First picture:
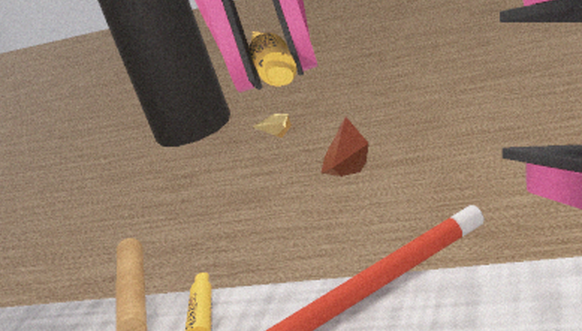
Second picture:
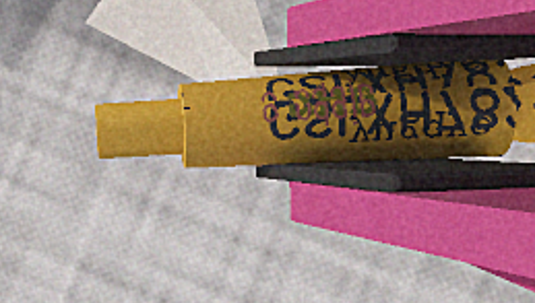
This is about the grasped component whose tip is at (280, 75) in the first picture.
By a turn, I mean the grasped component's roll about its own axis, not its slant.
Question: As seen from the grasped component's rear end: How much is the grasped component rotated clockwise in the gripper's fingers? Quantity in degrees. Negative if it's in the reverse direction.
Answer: -27

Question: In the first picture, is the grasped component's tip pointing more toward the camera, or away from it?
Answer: toward

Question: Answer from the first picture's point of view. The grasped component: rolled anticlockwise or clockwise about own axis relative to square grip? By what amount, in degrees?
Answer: 27° clockwise

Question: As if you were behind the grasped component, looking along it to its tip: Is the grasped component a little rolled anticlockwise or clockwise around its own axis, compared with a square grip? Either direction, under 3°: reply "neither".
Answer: anticlockwise
